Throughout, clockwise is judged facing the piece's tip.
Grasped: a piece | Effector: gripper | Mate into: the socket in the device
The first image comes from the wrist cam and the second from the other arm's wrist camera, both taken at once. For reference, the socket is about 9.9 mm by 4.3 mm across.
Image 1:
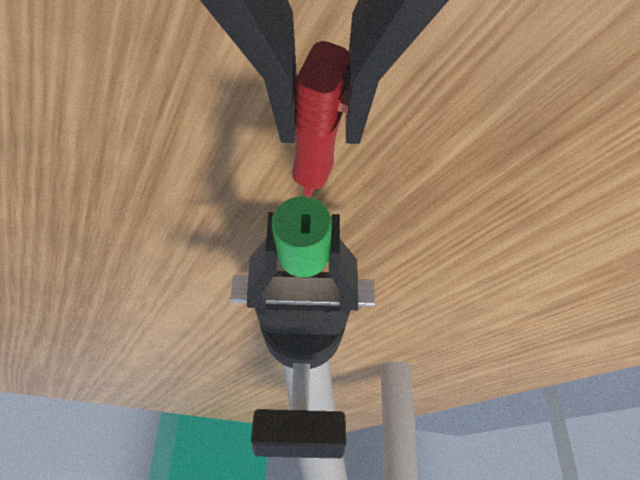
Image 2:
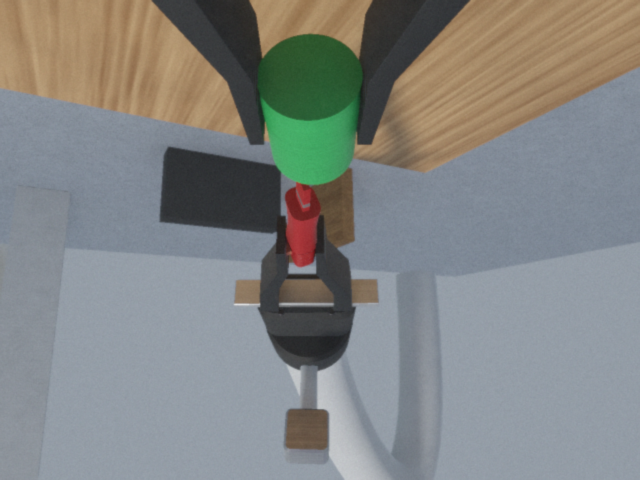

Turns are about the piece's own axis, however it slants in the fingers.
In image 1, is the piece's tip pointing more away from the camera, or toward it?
Away

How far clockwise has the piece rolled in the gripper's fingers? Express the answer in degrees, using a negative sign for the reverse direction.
-21
